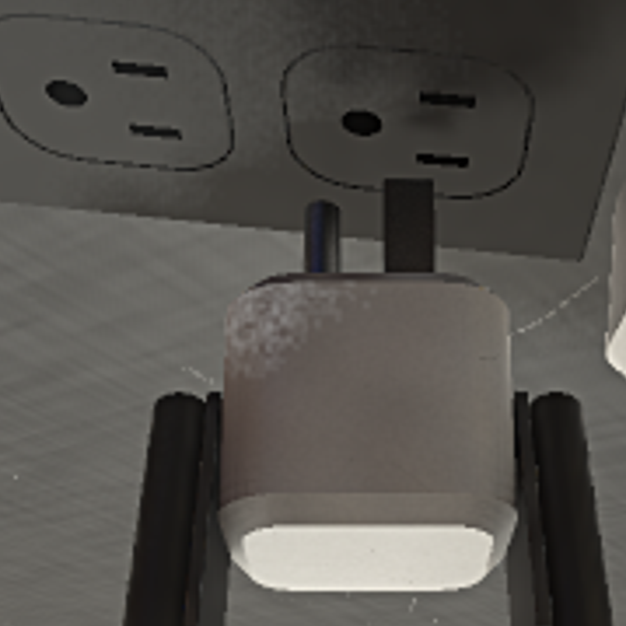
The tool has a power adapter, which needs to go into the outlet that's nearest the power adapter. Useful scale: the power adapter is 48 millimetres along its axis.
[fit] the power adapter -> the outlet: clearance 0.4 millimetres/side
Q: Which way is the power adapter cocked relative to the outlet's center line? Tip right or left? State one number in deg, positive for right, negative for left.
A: -7
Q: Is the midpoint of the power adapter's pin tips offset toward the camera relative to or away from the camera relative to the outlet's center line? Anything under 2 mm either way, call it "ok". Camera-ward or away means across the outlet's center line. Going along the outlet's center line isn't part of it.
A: Away
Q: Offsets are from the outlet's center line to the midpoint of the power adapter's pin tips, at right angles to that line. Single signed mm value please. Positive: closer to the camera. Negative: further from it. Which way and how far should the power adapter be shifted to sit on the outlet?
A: 3
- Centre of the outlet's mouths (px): (406, 127)
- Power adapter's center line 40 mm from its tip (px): (367, 498)
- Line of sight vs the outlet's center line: 53°
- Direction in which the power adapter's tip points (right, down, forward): [0.00, -0.94, 0.34]
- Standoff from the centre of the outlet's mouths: 11 mm
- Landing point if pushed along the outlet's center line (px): (377, 135)
